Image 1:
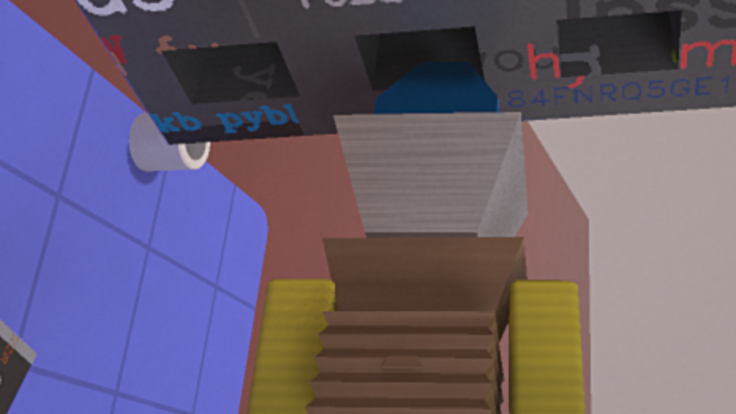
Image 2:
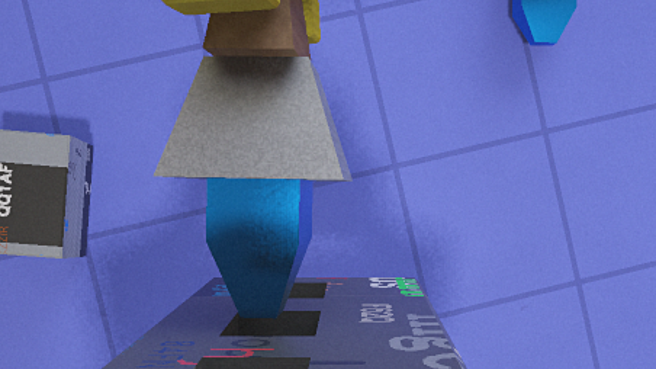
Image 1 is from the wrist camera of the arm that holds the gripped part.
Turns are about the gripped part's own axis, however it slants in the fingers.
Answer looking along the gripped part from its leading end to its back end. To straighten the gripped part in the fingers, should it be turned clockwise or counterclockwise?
counterclockwise

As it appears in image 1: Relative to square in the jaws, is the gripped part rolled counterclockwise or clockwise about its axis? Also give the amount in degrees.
counterclockwise, 4.5 degrees
